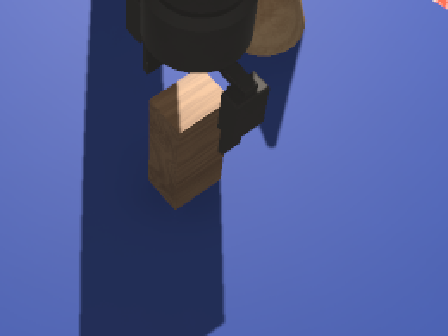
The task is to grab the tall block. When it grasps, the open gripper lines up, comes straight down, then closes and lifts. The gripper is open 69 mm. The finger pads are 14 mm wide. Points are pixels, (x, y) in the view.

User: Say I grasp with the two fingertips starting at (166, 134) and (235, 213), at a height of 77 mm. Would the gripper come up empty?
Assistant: Yes
